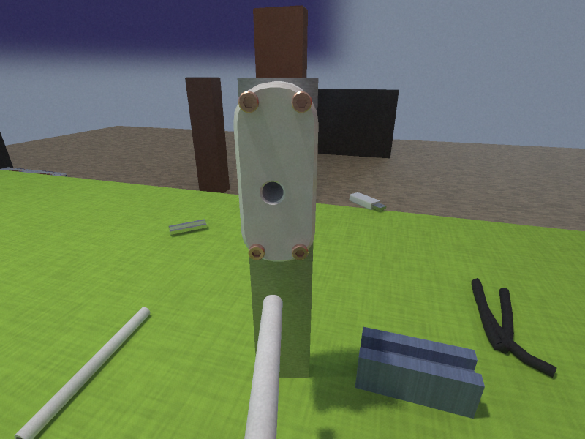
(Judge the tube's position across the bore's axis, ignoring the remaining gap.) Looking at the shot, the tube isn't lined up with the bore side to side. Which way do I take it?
Left

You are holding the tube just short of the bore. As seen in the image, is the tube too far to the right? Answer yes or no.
Yes

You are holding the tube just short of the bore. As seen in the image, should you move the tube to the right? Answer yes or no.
No

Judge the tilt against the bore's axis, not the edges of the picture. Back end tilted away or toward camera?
toward

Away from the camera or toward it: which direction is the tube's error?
Away from the camera.

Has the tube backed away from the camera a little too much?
Yes

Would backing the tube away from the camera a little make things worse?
Yes
